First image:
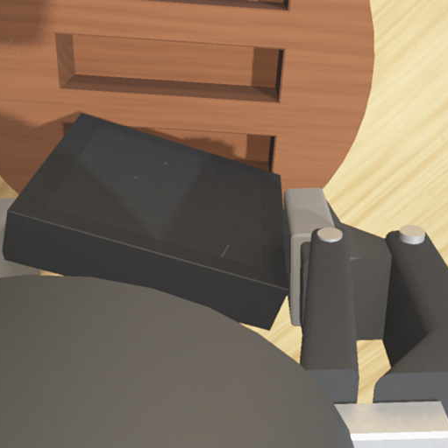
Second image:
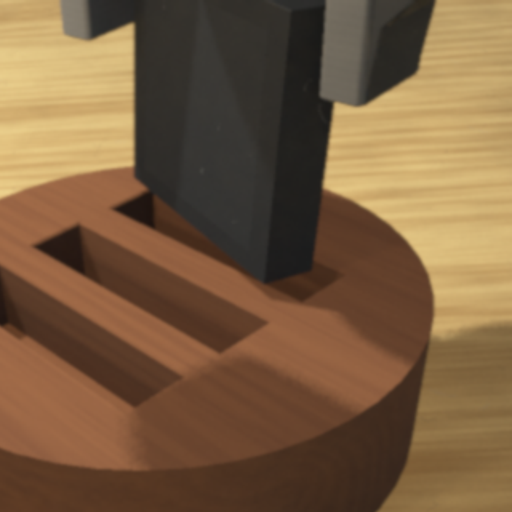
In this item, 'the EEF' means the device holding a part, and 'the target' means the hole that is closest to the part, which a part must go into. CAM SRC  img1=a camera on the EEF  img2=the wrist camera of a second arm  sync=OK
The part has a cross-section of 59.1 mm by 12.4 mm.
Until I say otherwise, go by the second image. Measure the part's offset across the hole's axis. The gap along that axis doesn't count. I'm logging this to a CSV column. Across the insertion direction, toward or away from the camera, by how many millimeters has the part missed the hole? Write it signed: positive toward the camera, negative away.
-3.1

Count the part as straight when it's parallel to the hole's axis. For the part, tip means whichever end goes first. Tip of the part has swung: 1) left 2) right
1

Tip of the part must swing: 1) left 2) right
2

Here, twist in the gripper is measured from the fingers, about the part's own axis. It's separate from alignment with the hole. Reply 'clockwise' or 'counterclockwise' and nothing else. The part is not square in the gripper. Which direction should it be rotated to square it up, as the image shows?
counterclockwise

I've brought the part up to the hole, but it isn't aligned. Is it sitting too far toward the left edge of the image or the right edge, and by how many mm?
The left edge, 1.1 mm

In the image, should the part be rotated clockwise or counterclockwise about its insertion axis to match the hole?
counterclockwise

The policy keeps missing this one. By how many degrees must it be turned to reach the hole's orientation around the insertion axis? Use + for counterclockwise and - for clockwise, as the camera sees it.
15°

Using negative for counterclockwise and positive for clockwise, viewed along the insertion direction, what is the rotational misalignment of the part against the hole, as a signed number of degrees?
+15°

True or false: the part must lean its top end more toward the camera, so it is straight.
True
